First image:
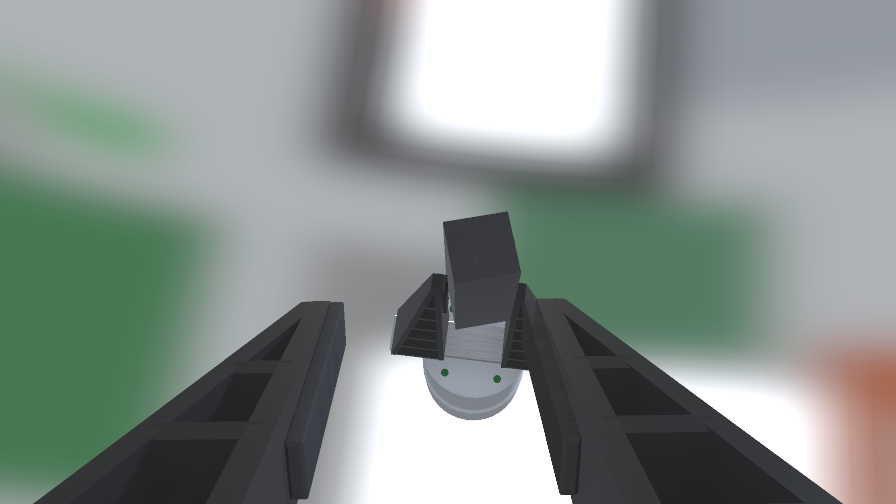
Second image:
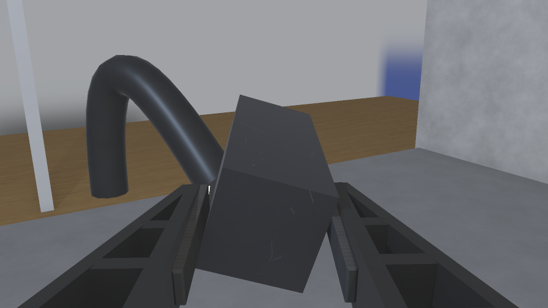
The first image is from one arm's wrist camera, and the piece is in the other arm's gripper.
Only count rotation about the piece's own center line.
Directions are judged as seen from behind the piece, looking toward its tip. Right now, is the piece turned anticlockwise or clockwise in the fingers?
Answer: clockwise
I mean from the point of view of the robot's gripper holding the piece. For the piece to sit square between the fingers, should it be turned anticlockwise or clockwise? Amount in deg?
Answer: anticlockwise, 17°
